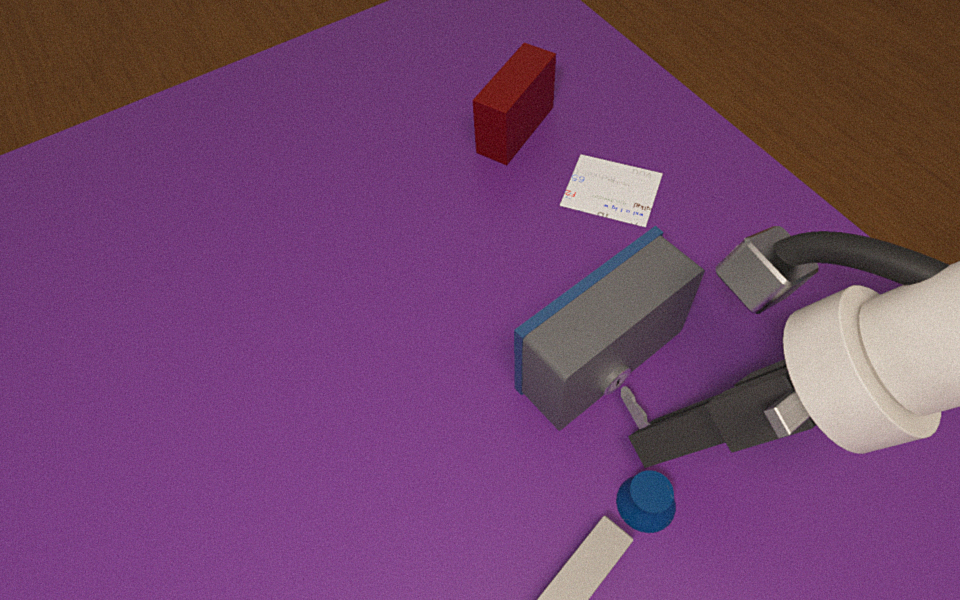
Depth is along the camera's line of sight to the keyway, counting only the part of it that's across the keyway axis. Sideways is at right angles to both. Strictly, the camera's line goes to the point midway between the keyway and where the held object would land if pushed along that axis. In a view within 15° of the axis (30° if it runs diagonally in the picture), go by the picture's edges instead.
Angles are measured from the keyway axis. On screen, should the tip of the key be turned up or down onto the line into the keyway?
down
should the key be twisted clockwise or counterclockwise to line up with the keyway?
counterclockwise
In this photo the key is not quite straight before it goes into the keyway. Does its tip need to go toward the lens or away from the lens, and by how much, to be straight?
Toward the lens, 8°
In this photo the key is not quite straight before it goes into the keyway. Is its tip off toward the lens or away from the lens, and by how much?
Away from the lens, 8°
